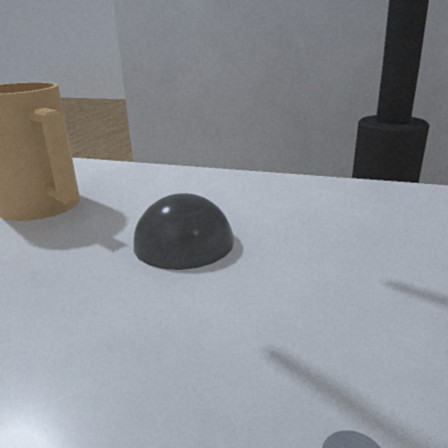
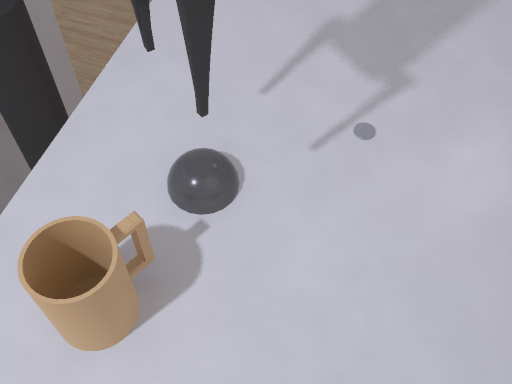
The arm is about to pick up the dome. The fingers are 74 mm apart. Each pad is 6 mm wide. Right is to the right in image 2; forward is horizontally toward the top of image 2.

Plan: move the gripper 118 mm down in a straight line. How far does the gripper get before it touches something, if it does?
All the way
